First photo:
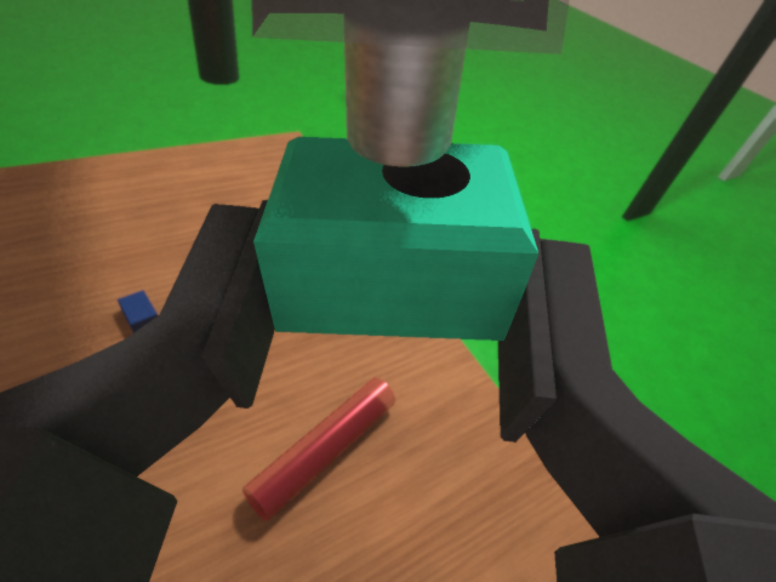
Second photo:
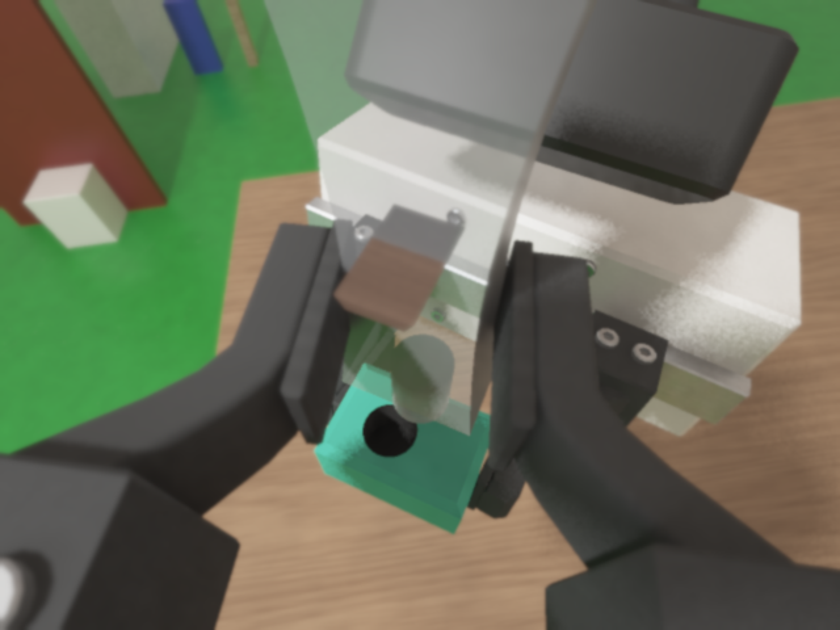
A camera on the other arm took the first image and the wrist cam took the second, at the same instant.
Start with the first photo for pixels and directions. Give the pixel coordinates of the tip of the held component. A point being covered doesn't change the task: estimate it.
[398, 140]

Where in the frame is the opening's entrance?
[426, 172]

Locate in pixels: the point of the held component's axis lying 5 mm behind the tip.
[402, 87]

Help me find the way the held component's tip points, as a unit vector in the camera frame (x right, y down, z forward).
[-0.04, 0.69, 0.72]

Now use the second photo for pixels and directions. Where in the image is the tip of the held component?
[420, 397]

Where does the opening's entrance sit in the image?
[390, 429]

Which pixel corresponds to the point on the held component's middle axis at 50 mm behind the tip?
[431, 176]

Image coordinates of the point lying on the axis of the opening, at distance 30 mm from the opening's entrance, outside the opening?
[385, 350]

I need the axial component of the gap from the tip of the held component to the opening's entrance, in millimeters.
6.8 mm

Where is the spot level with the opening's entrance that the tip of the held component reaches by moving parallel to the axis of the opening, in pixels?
[419, 411]

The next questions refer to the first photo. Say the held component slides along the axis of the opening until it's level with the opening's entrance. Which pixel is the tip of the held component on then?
[395, 198]

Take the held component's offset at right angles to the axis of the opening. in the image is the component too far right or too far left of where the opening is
too far left

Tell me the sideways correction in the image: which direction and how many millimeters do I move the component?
Right, 3.2 mm

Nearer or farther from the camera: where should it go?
farther

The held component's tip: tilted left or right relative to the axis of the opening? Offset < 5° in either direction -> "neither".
neither

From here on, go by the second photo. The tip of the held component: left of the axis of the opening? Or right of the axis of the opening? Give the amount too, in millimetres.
Right, 5.5 mm

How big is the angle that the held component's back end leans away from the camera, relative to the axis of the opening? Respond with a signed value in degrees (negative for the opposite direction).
-0.8

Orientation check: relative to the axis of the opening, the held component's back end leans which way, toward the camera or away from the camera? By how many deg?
Toward, 0.8°

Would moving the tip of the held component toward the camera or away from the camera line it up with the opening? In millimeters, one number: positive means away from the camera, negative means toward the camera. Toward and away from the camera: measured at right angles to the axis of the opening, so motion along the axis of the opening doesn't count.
-3.6

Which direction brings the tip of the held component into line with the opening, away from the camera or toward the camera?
Toward
